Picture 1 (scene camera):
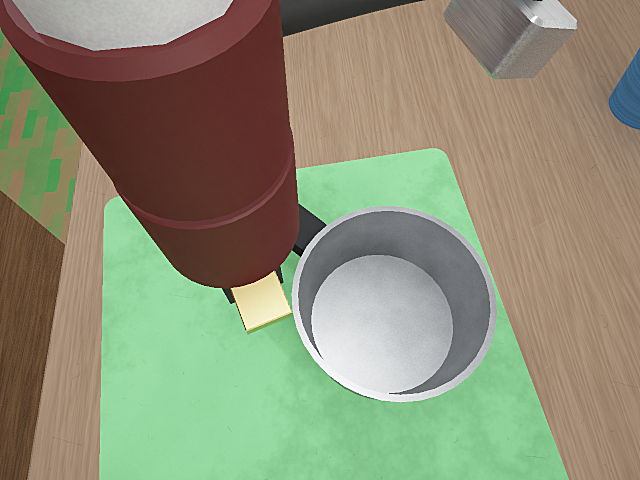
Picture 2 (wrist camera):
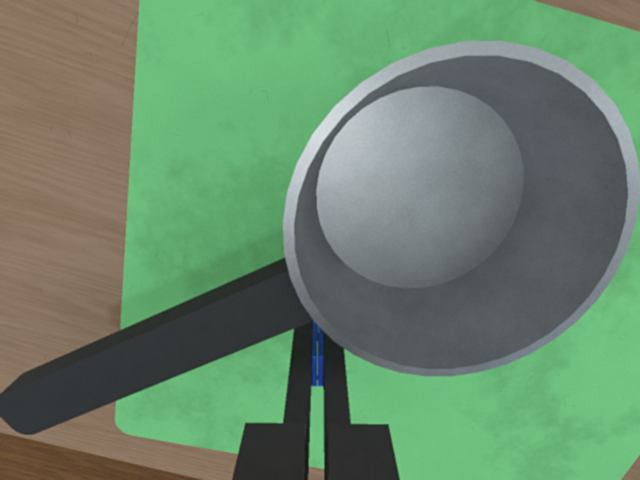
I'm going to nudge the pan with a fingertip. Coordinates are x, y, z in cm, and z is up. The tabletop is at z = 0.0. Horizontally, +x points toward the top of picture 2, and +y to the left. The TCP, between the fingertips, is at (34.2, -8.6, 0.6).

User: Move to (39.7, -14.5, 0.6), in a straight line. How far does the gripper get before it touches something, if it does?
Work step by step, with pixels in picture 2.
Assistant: Path of the gripper's tip: (318, 329) to (449, 226)
Height above the table: 0.6 cm to 0.6 cm
After 1.5 cm, a finger hits the pan at (376, 364).
Answer: About 1.5 cm
